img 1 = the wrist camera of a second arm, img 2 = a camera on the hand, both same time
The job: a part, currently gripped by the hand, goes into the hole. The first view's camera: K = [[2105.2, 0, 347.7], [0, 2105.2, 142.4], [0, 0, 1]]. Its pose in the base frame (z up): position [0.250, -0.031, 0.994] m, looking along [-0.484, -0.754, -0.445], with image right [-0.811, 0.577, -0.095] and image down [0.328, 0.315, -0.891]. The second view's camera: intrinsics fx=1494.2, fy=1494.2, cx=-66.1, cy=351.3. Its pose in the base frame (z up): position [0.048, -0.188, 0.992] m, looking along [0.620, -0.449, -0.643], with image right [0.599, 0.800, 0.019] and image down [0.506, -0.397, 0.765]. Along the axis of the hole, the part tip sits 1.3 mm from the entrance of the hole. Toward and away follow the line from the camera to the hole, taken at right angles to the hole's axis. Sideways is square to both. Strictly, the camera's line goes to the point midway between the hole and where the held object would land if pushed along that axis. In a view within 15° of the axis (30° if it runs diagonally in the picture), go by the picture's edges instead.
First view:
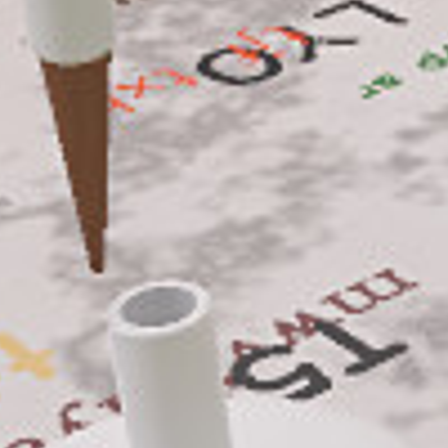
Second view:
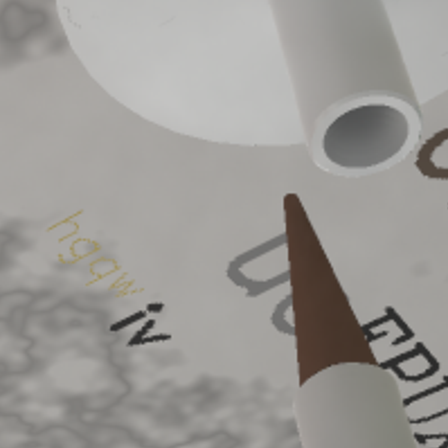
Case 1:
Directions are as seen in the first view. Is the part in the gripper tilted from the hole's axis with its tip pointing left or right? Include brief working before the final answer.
Tip at (98, 270)
30 mm back along its center line: (72, 28)
If it were straight, that would be at (56, 29)
The difference has a component of 15.2 px right
At about 9.4 px/mm, that's 15.2 / 9.4 = 1.6 mm
Its rear end leans asin(1.6 / 30) = 3° that way, so its tip points left
Answer: left
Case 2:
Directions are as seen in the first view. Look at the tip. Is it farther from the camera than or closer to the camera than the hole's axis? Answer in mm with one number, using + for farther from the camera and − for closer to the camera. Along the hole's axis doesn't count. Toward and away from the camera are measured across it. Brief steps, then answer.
The first view: tip at (98, 270), hole at (158, 306)
The second view: tip at (290, 198), hole at (365, 137)
Let g be the gap along the axis, d the offset away from the first view's camera, and s the offset to the right in the first view
s ≈ -6.0 mm
In the first view it looks 5.1 mm out along the axis: 0.86 g + 0.5 d + 0.01 s = 5.1
In the second view it looks -9.1 mm across the axis (right is positive): -0.98 d + 0.22 s = -9.1
Solving: g = 1.4 mm, d = 7.9 mm
Answer: 7.9
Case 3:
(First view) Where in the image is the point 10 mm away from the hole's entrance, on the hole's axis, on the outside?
(146, 227)
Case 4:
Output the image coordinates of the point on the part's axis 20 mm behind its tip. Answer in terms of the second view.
(327, 333)
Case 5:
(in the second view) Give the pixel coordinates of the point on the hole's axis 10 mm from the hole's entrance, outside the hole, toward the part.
(386, 204)
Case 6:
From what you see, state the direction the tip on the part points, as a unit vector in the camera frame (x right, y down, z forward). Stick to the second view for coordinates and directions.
[-0.02, -0.73, 0.68]
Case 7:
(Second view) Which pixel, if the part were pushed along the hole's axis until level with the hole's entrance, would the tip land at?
(288, 190)
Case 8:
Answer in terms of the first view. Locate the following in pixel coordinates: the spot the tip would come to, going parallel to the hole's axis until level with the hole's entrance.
(99, 280)
